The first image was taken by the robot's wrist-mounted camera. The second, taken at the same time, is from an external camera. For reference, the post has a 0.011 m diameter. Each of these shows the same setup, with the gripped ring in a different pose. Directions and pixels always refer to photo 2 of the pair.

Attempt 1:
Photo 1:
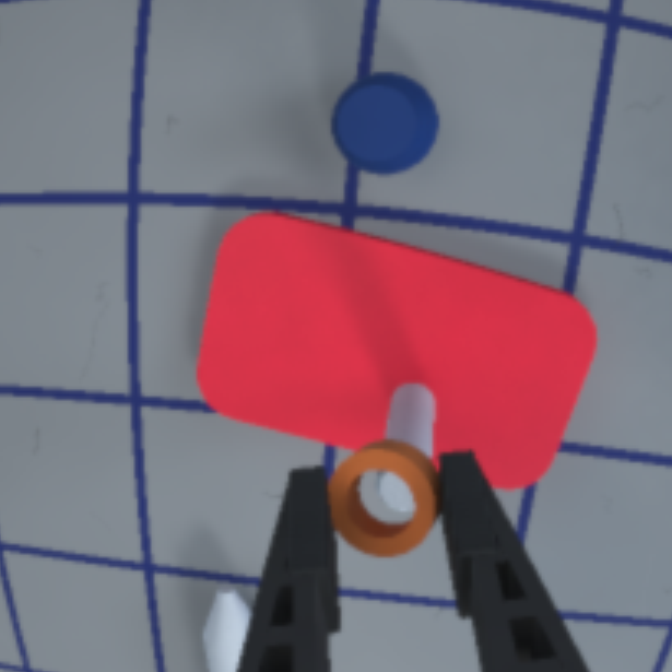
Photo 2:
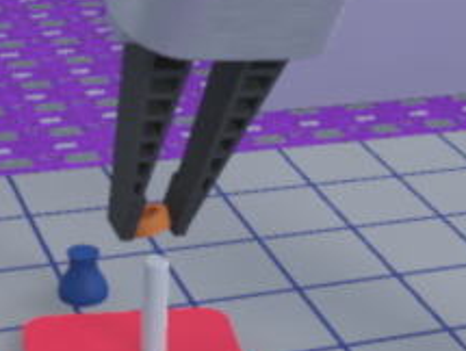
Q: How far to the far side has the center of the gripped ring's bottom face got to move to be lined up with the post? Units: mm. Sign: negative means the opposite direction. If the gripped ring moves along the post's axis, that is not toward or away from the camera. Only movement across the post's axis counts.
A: -5.2
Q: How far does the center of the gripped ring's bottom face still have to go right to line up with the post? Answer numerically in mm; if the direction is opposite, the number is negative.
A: +3.6
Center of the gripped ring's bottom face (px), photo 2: [148, 229]
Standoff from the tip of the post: 12.8 mm

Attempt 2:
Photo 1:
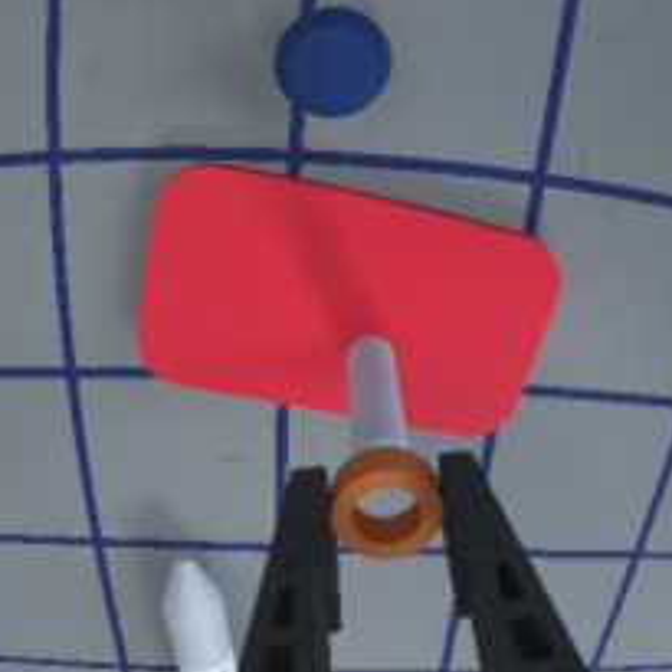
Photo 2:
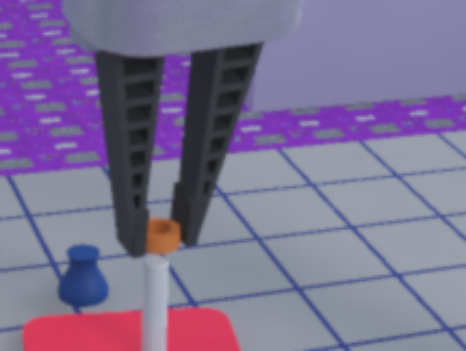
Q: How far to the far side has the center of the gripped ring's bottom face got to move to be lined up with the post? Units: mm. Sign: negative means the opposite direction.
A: +0.1
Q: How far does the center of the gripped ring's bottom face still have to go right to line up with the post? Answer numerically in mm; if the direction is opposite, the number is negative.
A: -0.2
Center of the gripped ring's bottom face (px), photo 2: [157, 244]
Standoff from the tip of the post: 8.3 mm

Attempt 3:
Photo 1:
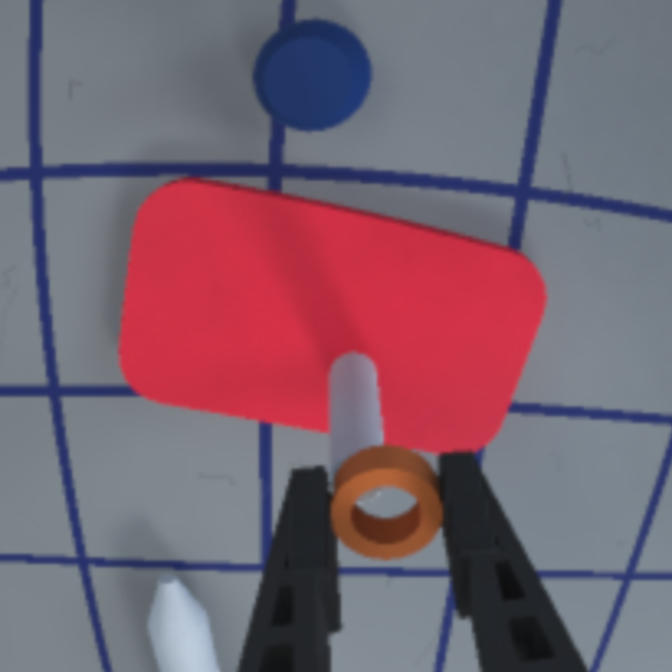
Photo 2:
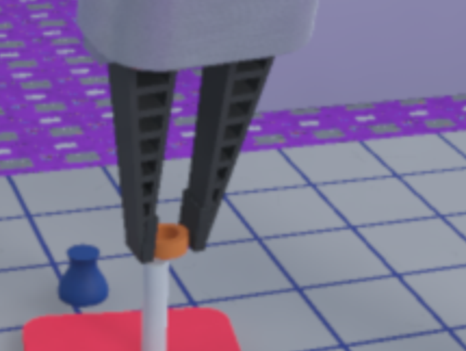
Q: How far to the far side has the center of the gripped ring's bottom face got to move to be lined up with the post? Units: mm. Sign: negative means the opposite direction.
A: -2.6
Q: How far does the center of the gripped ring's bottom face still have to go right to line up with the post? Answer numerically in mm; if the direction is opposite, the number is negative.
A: -4.1
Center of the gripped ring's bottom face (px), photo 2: [165, 249]
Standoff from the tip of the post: 4.5 mm
